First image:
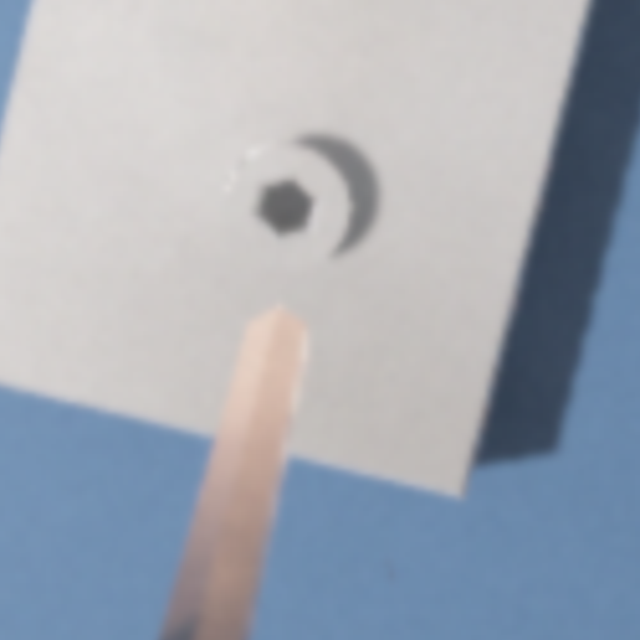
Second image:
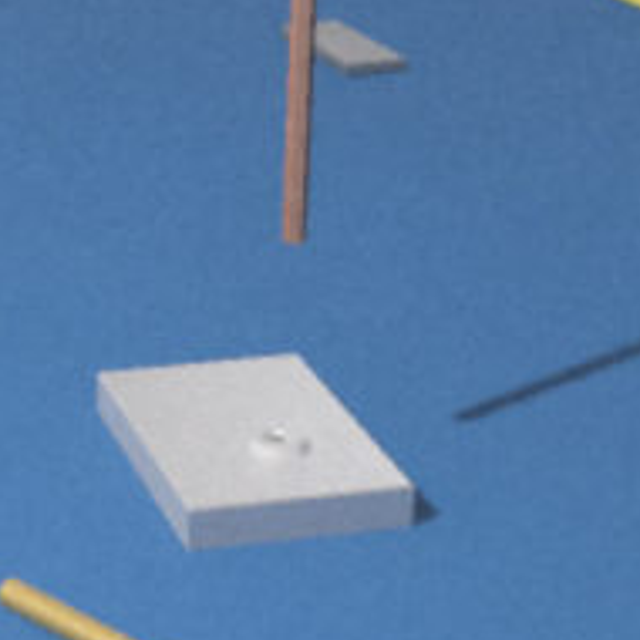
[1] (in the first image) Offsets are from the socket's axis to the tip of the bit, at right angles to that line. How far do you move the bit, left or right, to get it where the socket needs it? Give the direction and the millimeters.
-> 0.8 mm left
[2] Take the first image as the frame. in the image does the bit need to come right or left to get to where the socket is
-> left
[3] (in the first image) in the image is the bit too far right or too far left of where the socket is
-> too far right
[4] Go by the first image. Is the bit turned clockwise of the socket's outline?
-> No.
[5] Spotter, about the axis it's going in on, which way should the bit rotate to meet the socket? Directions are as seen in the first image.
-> Clockwise
